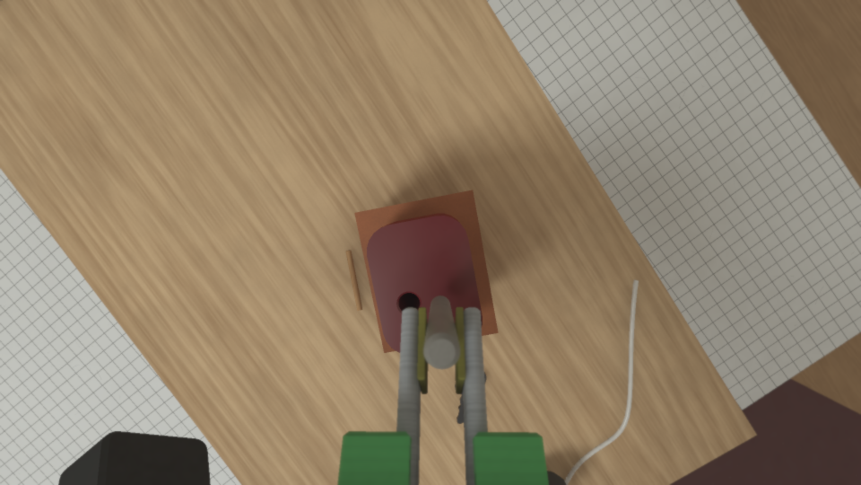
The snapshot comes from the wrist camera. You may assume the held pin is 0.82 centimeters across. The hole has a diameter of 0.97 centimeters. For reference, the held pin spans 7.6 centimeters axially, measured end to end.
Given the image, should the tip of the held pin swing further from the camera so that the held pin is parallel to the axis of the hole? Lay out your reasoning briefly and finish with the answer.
Tip at (440, 305)
50 mm back along its center line: (441, 328)
If it were straight, that would be at (440, 351)
The difference has a component of 22.3 px nearer to the camera
At about 3.32 px/mm, that's 22.3 / 3.32 = 6.7 mm
Its rear end leans asin(6.7 / 50) = 8° that way, so its tip points further from the camera
Final answer: No

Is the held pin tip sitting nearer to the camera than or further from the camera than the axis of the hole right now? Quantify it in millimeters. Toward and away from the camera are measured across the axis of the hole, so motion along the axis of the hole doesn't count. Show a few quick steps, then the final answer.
Tip at (440, 305), hole at (409, 303)
Gap along the axis ≈ 9.2 mm
Pushed straight in, it lands at (440, 299)
Its miss has a component of 9.0 px nearer to the camera
Scale that way ≈ 2.2 px/mm
Offset = 9.0 / 2.2 = 4.1 mm
Final answer: Nearer, 4.1 mm
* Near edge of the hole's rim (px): (410, 293)
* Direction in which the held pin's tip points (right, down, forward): [0.02, 0.03, 1.00]
